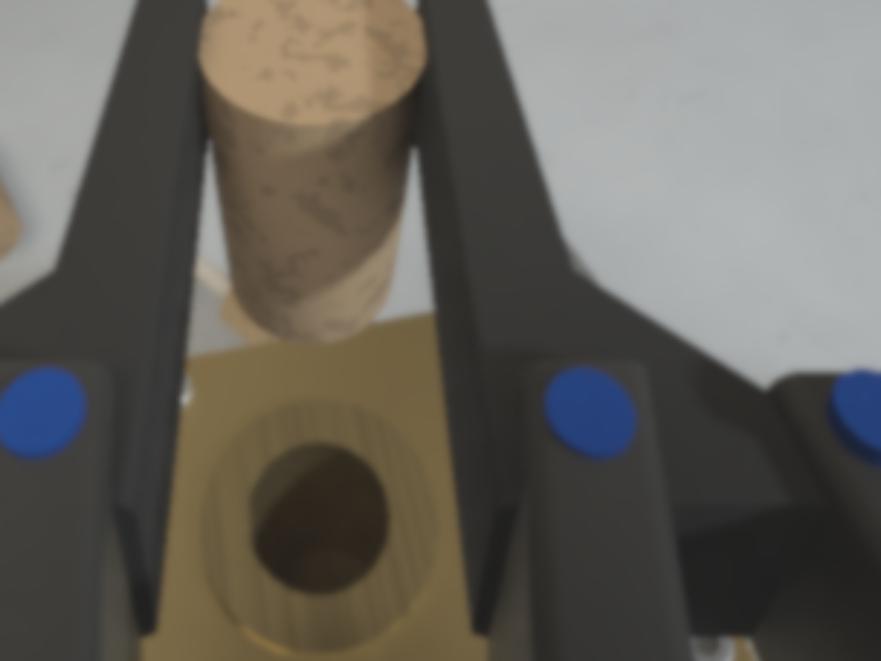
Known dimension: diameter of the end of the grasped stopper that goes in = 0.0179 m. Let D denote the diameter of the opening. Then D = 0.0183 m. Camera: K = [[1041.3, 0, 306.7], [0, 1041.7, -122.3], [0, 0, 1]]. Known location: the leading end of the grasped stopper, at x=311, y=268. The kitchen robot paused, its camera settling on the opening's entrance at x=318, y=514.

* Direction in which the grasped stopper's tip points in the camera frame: [0.00, 0.83, 0.56]
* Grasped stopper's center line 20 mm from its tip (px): x=311, y=127
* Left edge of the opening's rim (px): x=246, y=519
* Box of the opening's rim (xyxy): [246, 442, 390, 595]
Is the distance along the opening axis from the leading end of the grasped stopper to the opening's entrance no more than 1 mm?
No
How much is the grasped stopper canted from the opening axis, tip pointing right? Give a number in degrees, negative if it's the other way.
-2
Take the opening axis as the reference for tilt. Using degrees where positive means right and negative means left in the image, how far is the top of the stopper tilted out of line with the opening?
2°
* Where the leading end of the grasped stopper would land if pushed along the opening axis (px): x=324, y=519
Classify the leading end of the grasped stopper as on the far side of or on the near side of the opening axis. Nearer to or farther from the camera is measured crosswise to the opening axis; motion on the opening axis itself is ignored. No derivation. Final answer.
Near side
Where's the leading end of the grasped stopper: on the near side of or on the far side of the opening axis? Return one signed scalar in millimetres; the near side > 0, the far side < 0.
+0.7
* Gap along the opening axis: 51.3 mm
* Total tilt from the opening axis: 2 deg
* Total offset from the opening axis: 1.0 mm
